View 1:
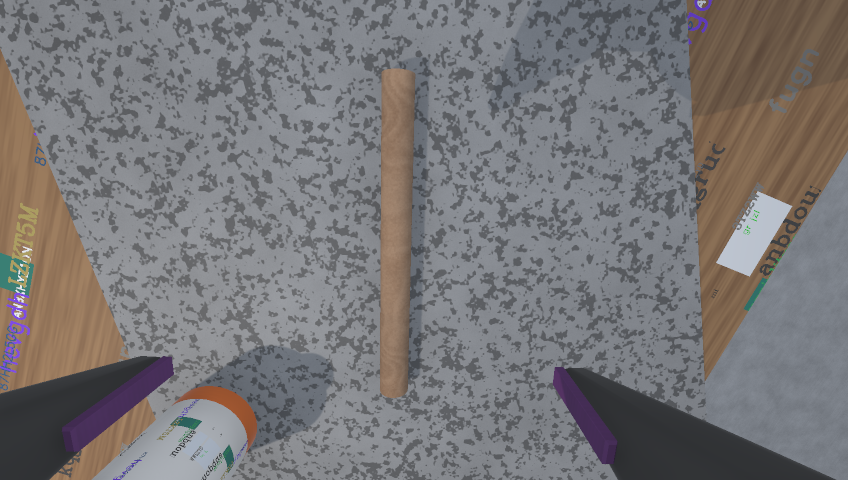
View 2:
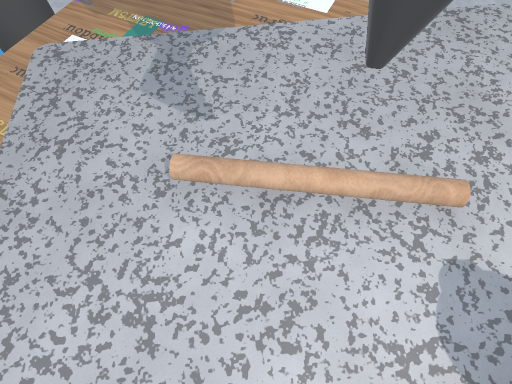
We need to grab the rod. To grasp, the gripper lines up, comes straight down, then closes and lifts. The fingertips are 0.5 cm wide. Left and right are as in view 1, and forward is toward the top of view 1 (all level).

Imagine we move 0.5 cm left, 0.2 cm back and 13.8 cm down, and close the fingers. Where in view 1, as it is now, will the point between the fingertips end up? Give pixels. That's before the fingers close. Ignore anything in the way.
[391, 251]

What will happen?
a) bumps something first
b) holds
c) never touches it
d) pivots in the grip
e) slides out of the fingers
e
